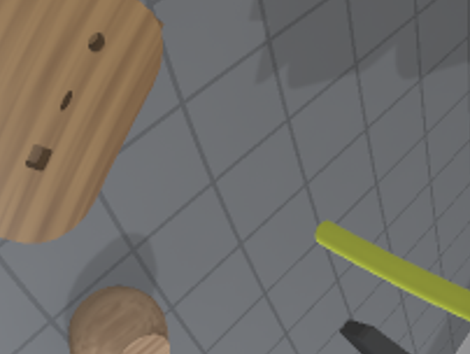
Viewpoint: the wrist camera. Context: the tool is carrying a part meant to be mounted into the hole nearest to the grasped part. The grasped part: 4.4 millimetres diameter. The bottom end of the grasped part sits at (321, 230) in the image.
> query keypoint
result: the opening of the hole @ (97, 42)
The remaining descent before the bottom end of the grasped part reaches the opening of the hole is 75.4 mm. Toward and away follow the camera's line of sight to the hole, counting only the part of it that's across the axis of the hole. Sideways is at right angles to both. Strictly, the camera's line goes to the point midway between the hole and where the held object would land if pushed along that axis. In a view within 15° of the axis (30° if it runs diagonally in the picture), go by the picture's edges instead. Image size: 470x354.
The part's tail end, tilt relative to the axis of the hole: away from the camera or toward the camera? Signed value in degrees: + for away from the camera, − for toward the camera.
-8
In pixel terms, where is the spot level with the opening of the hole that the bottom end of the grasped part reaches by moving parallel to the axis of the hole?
(97, 42)
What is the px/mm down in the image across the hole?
4.2
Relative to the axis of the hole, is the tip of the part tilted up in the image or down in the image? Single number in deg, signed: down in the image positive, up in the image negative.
5
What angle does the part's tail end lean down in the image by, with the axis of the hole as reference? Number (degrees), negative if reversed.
-5
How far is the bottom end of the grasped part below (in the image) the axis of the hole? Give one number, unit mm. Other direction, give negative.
0.0
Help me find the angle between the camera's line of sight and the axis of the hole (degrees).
40°
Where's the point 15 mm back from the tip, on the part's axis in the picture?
(388, 266)
